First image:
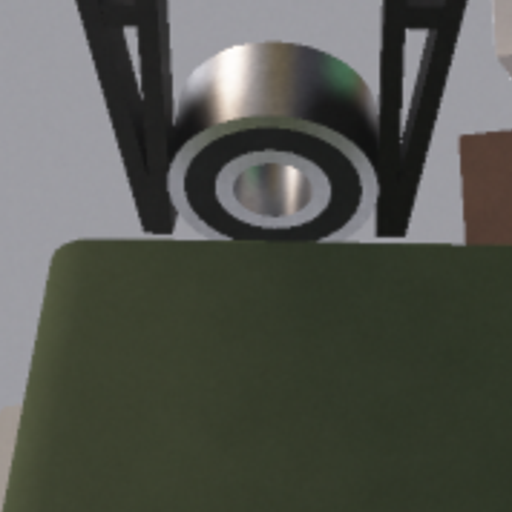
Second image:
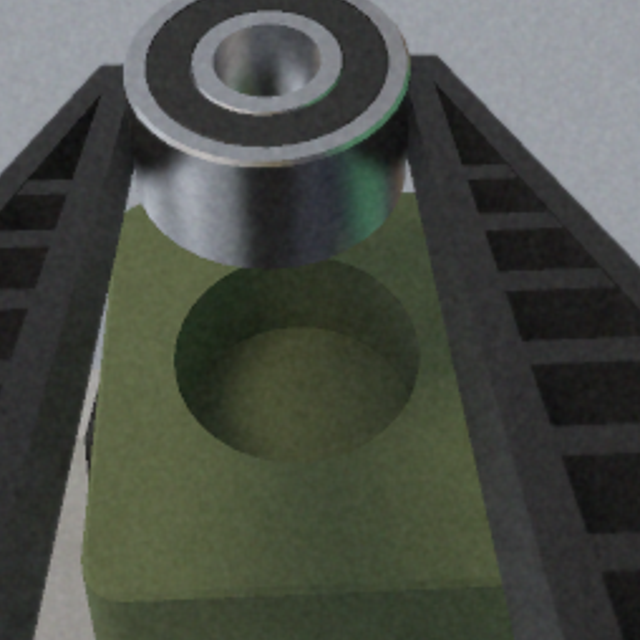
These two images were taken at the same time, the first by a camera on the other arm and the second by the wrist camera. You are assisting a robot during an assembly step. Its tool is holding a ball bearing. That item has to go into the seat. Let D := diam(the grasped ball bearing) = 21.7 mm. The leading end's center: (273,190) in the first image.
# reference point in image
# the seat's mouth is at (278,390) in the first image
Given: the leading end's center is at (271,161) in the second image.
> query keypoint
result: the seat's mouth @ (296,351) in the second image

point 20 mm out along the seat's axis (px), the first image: (286,225)
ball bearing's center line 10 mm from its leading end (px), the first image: (277,121)
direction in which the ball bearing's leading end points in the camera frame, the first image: [-0.04, 0.81, -0.58]
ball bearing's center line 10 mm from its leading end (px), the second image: (267,67)
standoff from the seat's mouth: 24.5 mm
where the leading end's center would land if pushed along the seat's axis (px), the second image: (279,355)
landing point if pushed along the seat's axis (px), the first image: (260,388)

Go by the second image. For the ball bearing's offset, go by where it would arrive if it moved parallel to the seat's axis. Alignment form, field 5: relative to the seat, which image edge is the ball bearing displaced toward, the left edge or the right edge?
Left edge

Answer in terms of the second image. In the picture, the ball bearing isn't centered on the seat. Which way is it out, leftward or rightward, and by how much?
Leftward, 1.6 mm
